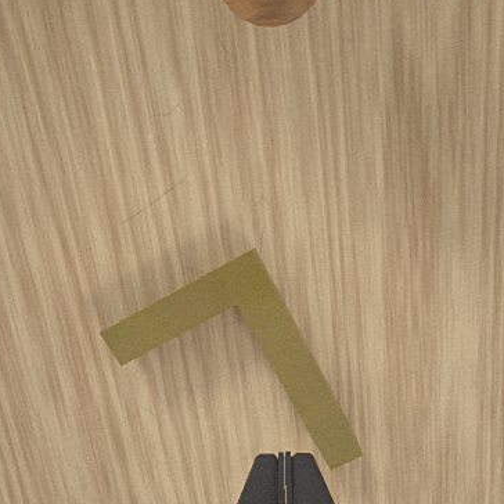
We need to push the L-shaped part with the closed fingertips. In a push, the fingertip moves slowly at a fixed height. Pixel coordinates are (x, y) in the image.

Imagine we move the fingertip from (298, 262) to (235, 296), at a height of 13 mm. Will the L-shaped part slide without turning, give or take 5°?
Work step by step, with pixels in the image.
In the image, it goes mostly left.
The center of mass is at (251, 345).
The push's line passes above the center of mass.
Pushing left, above the center of mass, turns it counterclockwise.
Answer: No.
